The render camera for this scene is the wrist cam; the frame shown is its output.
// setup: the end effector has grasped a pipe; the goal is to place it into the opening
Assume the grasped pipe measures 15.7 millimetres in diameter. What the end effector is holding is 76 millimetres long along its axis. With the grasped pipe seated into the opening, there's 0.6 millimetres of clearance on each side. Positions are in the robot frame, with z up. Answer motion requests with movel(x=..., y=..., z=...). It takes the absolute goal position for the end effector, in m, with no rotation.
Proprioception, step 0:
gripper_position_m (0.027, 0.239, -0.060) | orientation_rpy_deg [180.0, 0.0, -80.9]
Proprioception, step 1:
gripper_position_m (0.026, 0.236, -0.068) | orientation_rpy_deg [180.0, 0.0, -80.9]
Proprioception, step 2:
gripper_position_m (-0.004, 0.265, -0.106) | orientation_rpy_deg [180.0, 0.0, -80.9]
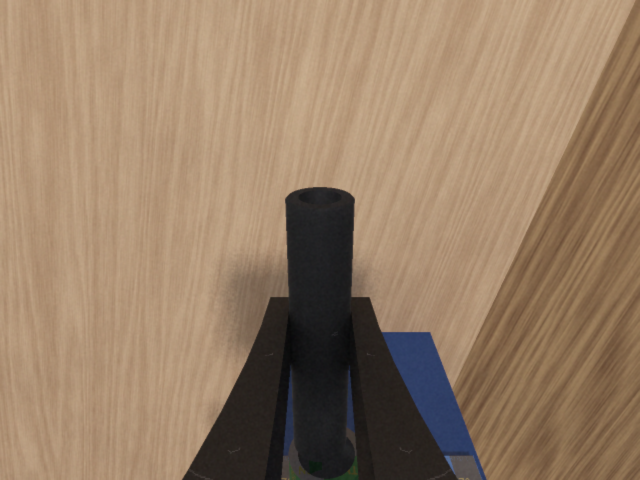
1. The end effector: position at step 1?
(0.026, 0.236, -0.068)
